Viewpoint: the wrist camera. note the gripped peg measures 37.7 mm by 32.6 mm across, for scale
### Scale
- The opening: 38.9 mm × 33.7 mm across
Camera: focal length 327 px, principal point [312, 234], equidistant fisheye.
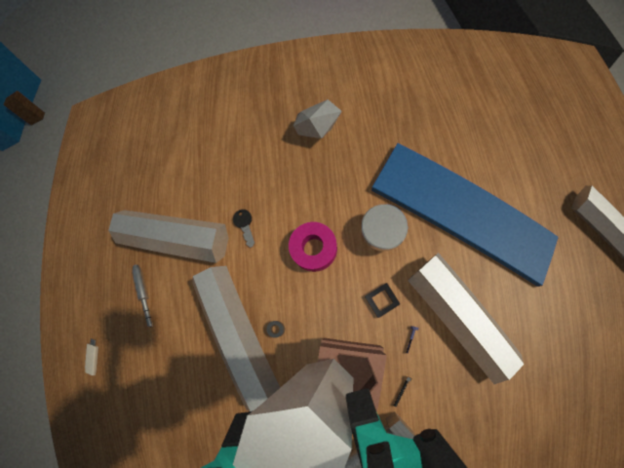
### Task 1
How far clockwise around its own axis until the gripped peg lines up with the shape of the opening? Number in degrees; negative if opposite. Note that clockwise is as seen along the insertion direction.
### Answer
+22
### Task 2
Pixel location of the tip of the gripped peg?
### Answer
[325, 384]
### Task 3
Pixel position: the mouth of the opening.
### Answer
[348, 379]
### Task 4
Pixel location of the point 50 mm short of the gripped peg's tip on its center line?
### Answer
[317, 401]
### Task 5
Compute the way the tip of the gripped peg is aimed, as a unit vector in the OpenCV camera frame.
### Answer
[0.13, 0.26, 0.96]
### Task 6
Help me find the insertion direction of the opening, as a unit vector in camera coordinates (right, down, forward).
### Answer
[0.10, 0.26, 0.96]
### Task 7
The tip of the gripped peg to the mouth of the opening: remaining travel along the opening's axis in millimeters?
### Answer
Can't tell exactly when looking along the axis: roughly 0 to 13 mm. A side view would help.
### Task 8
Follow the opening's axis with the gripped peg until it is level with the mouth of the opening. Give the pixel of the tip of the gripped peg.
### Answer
[326, 382]
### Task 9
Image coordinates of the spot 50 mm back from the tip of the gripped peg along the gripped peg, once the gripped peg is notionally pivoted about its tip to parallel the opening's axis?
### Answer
[320, 402]
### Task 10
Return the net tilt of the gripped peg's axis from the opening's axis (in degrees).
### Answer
1°
